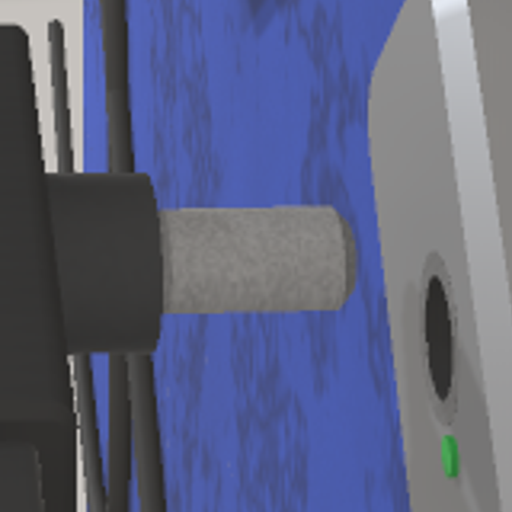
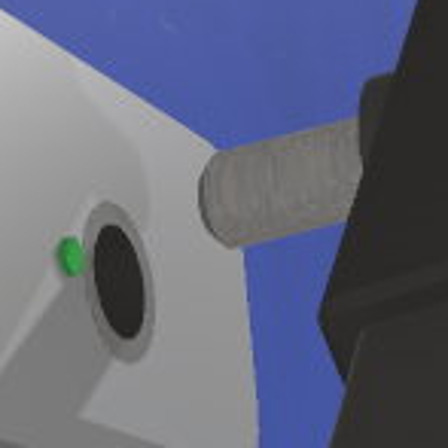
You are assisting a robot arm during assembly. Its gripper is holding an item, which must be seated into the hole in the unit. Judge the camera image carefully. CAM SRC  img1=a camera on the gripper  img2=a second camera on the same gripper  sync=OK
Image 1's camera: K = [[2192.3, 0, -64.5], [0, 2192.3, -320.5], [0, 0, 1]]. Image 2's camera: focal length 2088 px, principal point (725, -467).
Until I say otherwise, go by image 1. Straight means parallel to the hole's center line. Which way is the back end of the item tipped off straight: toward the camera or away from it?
The back end is tipped toward the camera.
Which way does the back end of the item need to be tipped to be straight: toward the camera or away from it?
The back end needs to be tipped away from the camera.
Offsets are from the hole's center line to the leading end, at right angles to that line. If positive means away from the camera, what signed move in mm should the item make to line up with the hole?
-6 mm
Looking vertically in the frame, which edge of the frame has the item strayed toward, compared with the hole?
The top edge
